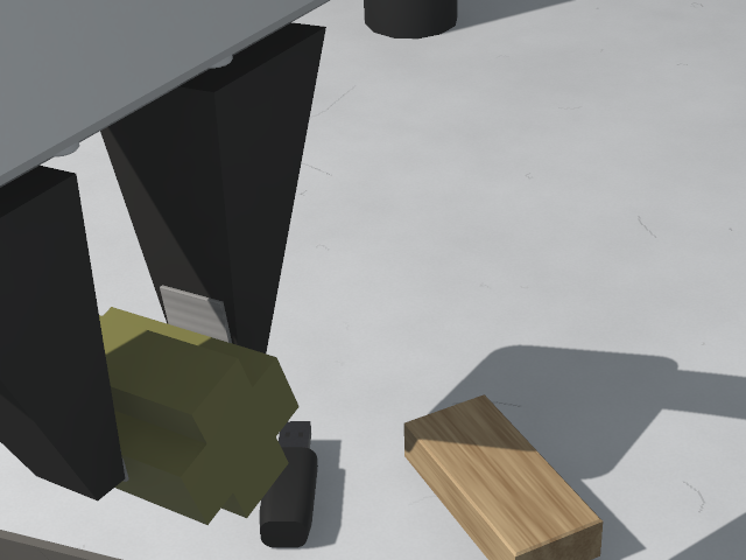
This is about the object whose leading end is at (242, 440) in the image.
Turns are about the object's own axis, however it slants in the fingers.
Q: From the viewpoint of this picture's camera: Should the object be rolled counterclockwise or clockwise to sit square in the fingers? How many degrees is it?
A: clockwise, 15 deg
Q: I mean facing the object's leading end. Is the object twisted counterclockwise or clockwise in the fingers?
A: counterclockwise
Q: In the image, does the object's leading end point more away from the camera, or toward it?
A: toward
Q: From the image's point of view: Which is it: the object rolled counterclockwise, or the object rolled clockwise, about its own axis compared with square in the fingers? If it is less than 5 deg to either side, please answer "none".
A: counterclockwise
